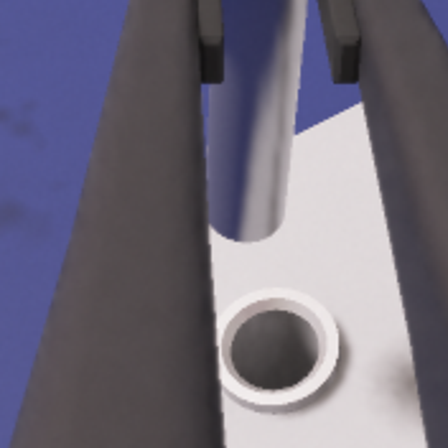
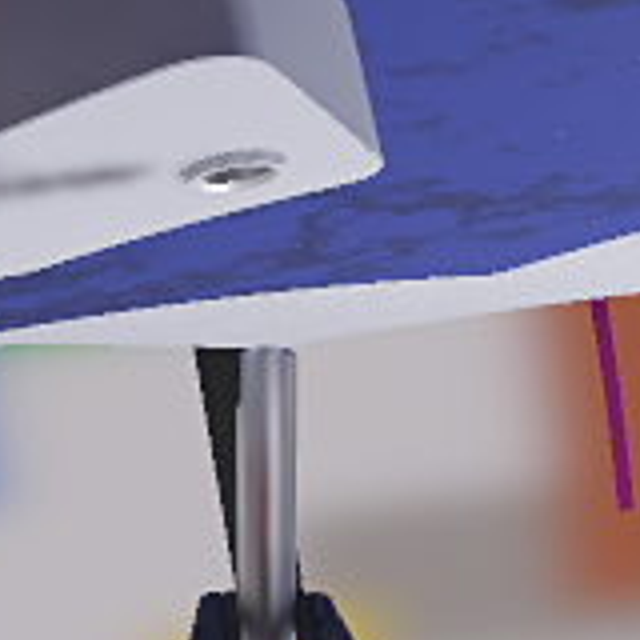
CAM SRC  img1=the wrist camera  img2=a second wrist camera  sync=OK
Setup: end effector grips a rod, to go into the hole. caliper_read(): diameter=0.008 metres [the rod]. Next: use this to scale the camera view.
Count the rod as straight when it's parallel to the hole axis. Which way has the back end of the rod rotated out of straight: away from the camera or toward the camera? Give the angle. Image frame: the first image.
Toward the camera, 2°

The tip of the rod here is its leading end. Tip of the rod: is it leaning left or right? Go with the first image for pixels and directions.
Left.
